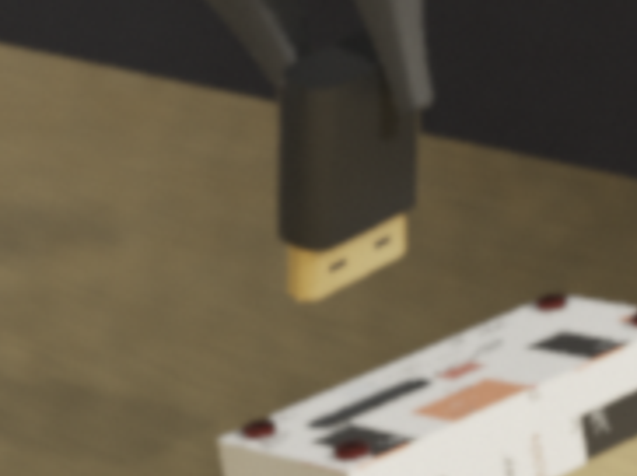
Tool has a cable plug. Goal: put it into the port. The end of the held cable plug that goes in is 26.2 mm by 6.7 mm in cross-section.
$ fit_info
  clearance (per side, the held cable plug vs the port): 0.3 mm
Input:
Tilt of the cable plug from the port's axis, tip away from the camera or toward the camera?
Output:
Away
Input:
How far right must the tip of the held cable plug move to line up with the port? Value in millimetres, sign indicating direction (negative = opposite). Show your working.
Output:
Tip at (346, 270), port at (370, 403)
Gap along the axis ≈ 25.2 mm
Pushed straight in, it lands at (370, 403)
Its miss has a component of 0.4 px right
Scale that way ≈ 5.56 px/mm
Offset = 0.4 / 5.56 = 0.1 mm
Answer: -0.1
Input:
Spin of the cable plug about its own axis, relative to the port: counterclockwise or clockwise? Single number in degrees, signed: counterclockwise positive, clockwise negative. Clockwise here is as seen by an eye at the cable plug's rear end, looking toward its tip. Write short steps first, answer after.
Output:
Across its tip, its midline runs from (332, 264) to (359, 277)
Matched to the port, that would run from (334, 263) to (358, 278)
So it's rolled about 5° counterclockwise
Answer: +5
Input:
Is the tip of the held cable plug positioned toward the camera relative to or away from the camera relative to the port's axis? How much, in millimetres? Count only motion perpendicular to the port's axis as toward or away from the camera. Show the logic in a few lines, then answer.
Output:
Tip at (346, 270), port at (370, 403)
Gap along the axis ≈ 25.2 mm
Pushed straight in, it lands at (370, 403)
Its miss has a component of 0.0 px away from the camera
Scale that way ≈ 1.74 px/mm
Offset = 0.0 / 1.74 = 0.0 mm
Answer: 0.0 mm
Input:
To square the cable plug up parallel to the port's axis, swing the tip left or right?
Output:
Right
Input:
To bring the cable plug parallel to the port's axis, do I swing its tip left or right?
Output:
Right
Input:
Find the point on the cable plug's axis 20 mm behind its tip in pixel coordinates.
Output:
(348, 172)
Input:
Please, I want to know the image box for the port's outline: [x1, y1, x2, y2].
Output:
[308, 378, 430, 429]
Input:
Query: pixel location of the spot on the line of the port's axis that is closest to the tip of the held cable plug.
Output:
(345, 270)
